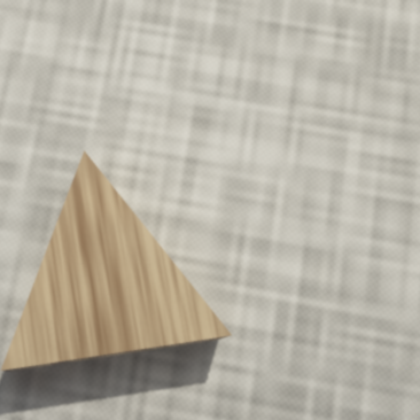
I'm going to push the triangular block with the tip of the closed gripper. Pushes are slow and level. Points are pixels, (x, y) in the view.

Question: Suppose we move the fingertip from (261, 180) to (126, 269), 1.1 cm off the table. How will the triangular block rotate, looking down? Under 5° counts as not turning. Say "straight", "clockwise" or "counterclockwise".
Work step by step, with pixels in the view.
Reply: In the view, it goes mostly left.
The center of mass is at (104, 286).
The push's line passes through the center of mass.
Pushing left, through the center of mass, slides it with almost no turn.
Answer: straight
